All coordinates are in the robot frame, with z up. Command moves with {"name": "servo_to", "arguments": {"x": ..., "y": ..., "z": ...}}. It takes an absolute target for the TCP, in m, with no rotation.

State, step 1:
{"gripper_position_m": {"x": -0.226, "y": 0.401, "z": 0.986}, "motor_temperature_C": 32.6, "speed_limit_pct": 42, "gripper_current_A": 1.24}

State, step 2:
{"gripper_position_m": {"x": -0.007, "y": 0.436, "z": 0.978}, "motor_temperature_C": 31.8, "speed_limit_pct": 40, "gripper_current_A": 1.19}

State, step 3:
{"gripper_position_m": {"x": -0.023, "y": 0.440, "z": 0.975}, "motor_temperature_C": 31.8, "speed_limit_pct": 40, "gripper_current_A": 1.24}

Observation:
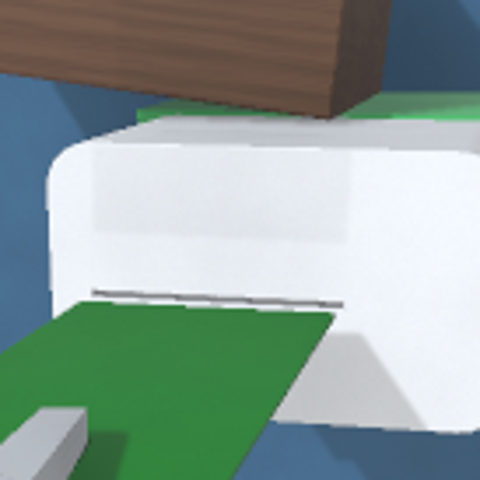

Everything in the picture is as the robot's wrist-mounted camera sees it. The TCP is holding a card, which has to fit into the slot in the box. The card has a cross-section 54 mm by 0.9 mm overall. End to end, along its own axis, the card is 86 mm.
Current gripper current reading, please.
1.24 A
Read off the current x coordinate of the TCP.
-0.023
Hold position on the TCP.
{"name": "servo_to", "arguments": {"x": -0.023, "y": 0.440, "z": 0.975}}
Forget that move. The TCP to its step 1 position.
{"name": "servo_to", "arguments": {"x": -0.226, "y": 0.401, "z": 0.986}}
